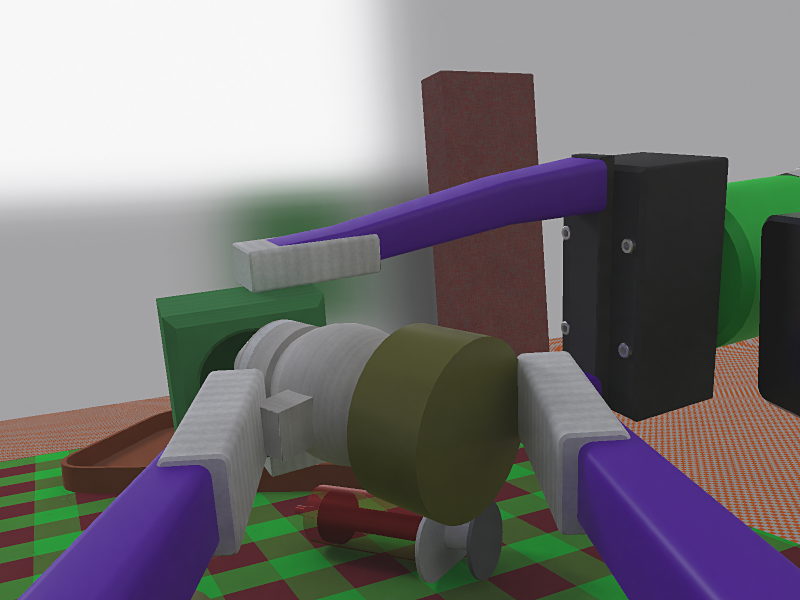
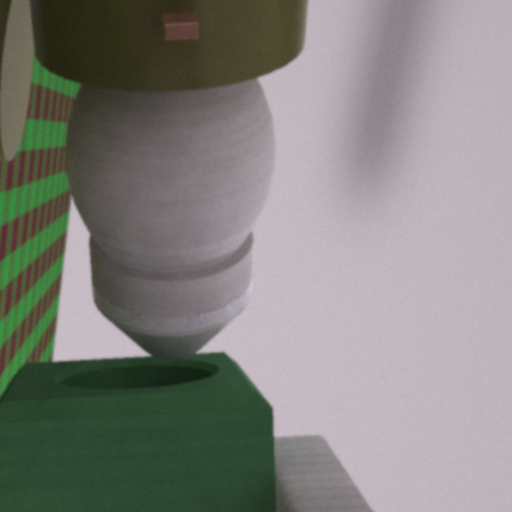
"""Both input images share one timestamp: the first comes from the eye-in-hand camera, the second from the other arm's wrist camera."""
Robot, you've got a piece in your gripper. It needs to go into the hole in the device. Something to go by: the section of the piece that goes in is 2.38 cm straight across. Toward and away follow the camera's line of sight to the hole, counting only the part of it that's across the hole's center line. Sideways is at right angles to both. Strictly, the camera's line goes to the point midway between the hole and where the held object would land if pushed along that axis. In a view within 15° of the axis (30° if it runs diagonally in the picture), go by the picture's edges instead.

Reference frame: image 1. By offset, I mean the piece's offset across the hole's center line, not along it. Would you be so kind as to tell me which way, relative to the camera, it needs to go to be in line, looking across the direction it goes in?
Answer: Away from the camera
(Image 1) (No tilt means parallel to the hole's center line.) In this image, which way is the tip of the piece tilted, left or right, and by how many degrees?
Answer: Left, 26 degrees
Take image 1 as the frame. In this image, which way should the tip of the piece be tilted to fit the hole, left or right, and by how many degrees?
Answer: Right, 26 degrees
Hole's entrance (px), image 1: (252, 381)
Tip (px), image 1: (251, 364)
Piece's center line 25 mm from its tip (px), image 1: (328, 387)
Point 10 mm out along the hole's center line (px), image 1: (261, 396)
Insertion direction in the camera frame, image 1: [-0.37, -0.23, 0.90]
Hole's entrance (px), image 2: (135, 372)
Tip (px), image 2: (171, 339)
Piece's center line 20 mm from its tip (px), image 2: (170, 227)
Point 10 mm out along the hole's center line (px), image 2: (132, 309)
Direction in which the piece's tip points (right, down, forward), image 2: [0.05, 0.79, 0.61]
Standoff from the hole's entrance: 4.8 mm
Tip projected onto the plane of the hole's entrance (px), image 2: (173, 369)
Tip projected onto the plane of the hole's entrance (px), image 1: (247, 358)
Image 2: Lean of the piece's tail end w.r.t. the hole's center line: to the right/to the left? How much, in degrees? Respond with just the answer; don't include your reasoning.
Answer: 1 degree right
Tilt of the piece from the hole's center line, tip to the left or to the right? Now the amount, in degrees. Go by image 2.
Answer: 1 degree left
